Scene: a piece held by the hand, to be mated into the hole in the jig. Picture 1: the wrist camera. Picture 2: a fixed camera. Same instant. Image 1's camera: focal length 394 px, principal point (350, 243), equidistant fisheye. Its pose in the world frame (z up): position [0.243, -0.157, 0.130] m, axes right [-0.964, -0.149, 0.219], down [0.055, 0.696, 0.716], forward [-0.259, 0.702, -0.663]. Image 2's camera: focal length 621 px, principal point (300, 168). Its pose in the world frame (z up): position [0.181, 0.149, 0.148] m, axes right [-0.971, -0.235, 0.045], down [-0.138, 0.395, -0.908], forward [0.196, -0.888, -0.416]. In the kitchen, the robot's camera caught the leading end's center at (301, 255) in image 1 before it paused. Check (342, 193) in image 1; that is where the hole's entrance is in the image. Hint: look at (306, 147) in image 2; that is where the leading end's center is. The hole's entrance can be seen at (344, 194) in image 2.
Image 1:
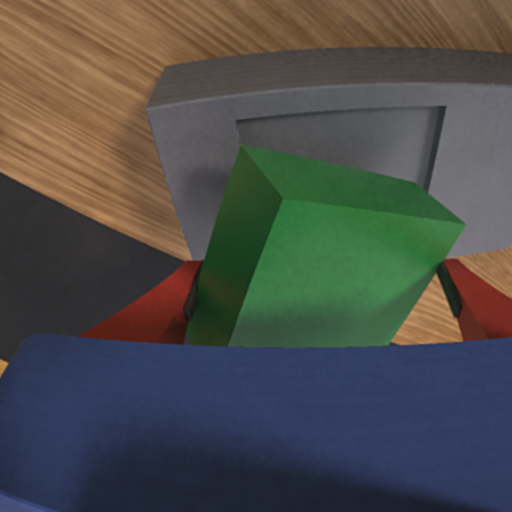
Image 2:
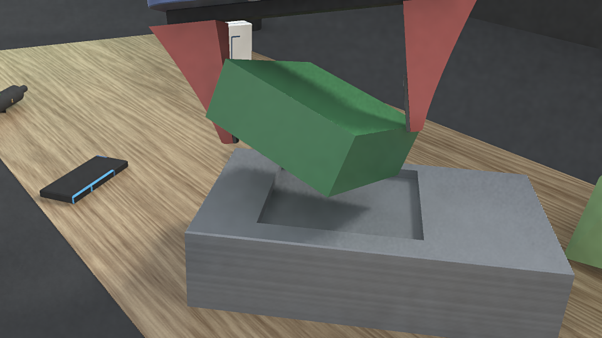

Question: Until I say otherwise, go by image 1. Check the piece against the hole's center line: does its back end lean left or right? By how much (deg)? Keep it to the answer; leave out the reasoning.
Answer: 19° right
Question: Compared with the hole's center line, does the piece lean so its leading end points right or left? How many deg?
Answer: 19° left
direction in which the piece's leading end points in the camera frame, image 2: [-0.37, 0.86, 0.36]
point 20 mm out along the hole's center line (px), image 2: (348, 149)
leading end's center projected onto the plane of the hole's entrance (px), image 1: (293, 208)
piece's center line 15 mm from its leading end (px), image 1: (326, 289)
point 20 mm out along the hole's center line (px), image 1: (356, 237)
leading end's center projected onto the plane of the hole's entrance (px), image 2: (303, 194)
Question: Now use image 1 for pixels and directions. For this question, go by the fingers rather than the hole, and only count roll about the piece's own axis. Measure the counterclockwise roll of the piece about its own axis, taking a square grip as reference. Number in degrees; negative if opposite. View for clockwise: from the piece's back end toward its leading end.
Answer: -26
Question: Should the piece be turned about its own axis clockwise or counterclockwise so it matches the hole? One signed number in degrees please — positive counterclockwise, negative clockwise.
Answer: 28
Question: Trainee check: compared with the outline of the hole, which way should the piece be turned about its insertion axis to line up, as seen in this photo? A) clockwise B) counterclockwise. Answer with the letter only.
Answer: B
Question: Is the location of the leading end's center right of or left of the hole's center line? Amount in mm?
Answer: 16.8 mm left
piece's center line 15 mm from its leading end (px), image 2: (320, 113)
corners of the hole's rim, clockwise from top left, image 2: (282, 157), (417, 170), (424, 240), (256, 222)
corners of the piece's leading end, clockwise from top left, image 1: (240, 144), (414, 182), (338, 319), (185, 332)
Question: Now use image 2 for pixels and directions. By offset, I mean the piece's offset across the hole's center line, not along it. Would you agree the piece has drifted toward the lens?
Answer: Yes
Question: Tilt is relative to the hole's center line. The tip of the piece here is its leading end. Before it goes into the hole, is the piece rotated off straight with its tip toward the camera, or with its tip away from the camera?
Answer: It's rotated with its tip toward the camera.
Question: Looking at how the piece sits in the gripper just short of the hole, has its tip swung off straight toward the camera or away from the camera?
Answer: Its tip has swung 3° toward the camera.
